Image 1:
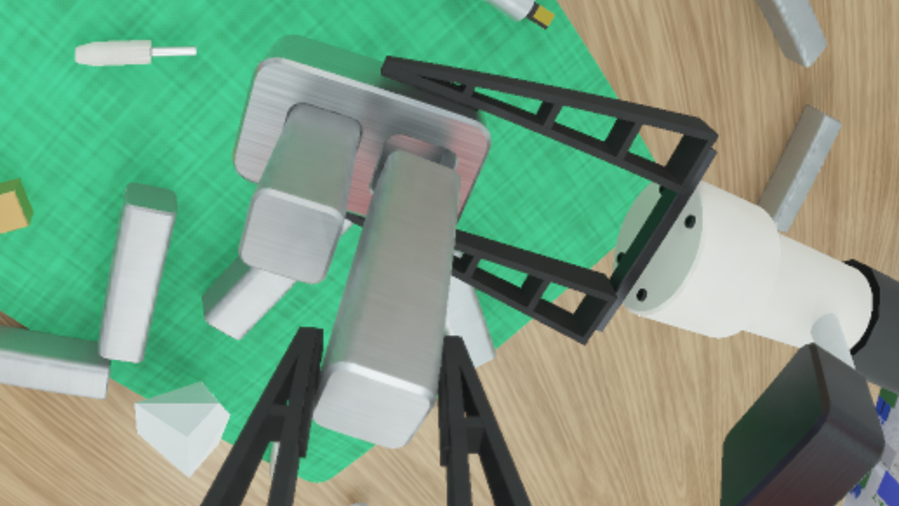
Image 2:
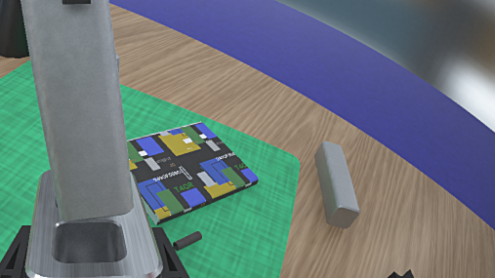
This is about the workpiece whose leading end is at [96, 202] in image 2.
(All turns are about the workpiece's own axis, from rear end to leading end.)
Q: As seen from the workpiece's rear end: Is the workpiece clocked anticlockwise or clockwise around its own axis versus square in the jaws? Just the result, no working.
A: clockwise

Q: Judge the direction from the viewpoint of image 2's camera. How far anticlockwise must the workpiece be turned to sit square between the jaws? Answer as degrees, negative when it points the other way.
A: +16

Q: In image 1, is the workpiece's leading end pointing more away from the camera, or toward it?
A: away
